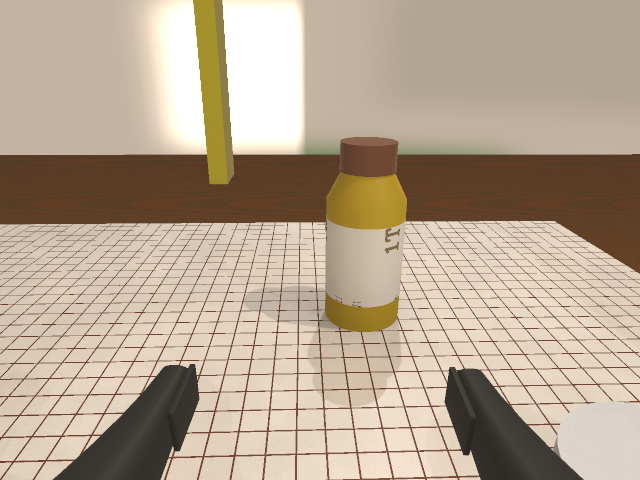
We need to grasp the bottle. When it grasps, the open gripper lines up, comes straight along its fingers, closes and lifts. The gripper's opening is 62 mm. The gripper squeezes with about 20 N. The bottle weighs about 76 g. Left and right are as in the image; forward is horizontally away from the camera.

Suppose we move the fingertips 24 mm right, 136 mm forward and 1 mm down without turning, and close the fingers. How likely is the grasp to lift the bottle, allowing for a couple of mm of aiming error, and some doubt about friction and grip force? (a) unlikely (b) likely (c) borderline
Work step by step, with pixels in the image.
Open fingertips: (308, 213) and (422, 214)
Their height above the table: 55 mm
Way in: clear.
The fingers overlap it by 31 mm from their tips.
Width at the pads: 40 mm
Once gripped, the pads press on it head-on.
Weight: about 76 g
Center of mass: (364, 242)
The pads can hold that.
Answer: b
